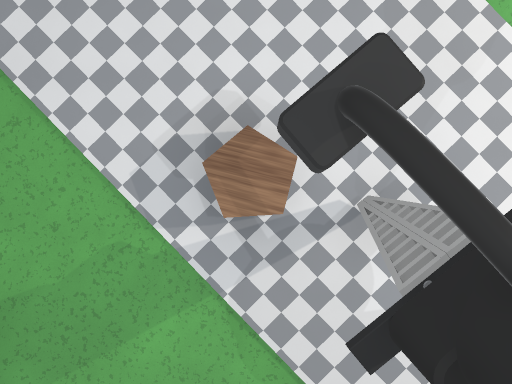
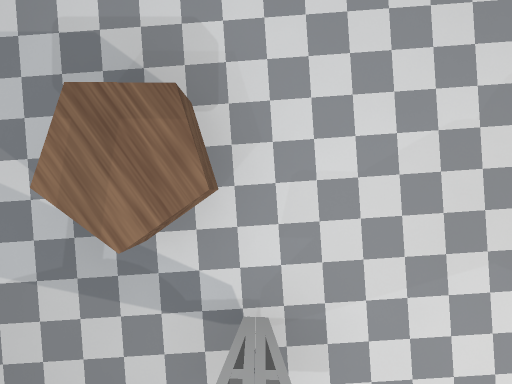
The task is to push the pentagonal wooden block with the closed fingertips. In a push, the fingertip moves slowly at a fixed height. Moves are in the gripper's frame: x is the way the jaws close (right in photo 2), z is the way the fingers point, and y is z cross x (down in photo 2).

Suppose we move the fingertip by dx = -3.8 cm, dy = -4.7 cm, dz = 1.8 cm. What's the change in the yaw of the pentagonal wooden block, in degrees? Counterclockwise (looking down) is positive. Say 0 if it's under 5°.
0
